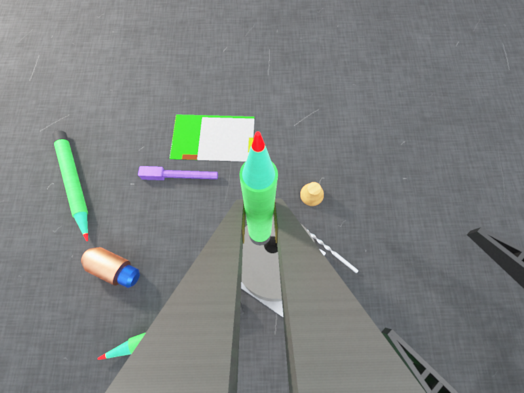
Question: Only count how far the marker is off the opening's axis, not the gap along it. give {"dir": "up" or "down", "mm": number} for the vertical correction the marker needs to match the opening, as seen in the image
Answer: {"dir": "up", "mm": 6}
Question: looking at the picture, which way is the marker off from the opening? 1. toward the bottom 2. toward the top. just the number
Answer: 1
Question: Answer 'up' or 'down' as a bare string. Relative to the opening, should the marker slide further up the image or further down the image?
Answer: up
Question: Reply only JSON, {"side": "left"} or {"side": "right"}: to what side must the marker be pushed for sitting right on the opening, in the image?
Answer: {"side": "right"}
